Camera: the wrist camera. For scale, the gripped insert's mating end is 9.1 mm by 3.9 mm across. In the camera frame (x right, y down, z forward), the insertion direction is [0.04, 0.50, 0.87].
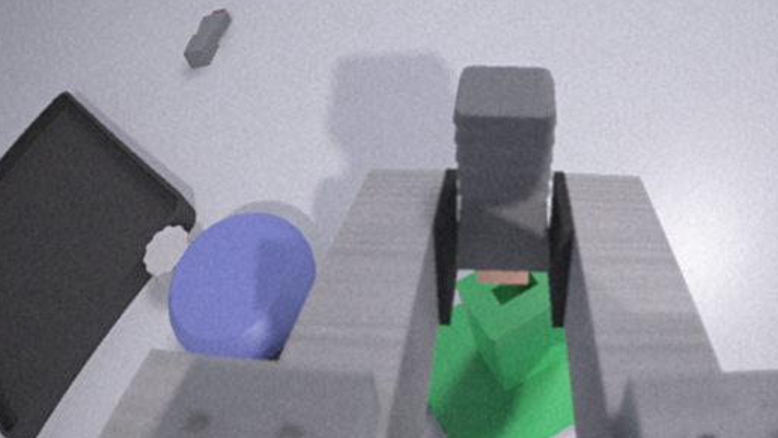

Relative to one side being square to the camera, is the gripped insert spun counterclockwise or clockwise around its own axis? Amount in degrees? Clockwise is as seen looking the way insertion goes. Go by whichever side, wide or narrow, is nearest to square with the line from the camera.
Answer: clockwise, 1 deg
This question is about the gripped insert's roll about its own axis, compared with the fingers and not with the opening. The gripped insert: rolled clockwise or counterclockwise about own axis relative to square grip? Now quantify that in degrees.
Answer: 0 deg
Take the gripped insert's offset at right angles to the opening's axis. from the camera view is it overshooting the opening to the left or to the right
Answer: to the left
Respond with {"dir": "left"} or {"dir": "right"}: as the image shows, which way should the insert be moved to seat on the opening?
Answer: {"dir": "right"}
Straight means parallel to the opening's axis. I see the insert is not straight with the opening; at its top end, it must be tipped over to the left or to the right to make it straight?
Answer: It must be tipped to the left.
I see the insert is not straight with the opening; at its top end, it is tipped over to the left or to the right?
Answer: It is tipped to the right.
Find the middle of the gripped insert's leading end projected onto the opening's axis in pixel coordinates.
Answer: (509, 240)
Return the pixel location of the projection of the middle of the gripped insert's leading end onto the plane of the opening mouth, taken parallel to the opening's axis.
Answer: (509, 317)
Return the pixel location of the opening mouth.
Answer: (514, 287)
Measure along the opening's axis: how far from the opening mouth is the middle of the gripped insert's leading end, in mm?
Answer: 20.4 mm
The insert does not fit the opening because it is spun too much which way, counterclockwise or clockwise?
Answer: clockwise
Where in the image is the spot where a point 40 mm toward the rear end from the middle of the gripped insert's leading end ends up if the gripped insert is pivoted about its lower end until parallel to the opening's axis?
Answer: (480, 128)
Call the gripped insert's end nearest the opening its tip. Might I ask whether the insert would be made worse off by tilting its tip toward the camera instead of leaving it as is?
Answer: Yes
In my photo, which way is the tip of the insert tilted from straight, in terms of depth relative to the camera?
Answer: Toward the camera
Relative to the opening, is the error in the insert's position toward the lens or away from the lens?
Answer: Toward the lens
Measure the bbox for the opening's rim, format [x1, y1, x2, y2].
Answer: [490, 268, 539, 306]
